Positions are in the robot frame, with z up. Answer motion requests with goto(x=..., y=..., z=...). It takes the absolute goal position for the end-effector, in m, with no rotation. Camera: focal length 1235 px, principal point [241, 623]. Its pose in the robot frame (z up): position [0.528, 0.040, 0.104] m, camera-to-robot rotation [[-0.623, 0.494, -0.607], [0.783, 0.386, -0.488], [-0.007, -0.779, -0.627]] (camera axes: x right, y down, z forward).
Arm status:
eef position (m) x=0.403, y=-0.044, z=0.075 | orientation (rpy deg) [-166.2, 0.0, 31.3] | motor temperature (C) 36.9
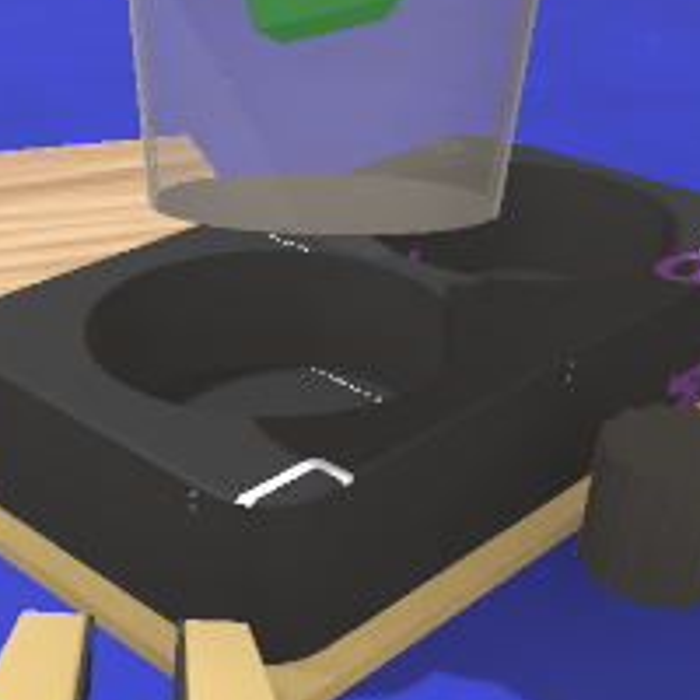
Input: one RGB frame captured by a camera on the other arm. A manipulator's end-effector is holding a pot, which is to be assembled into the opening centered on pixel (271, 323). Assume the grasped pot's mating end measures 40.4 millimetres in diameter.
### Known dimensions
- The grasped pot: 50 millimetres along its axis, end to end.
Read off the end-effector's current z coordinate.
0.075
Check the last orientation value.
[-166.2, 0.0, 31.3]
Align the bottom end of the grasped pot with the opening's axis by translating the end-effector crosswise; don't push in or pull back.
goto(x=0.390, y=-0.061, z=0.075)
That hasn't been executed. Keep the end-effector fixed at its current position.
goto(x=0.403, y=-0.044, z=0.075)
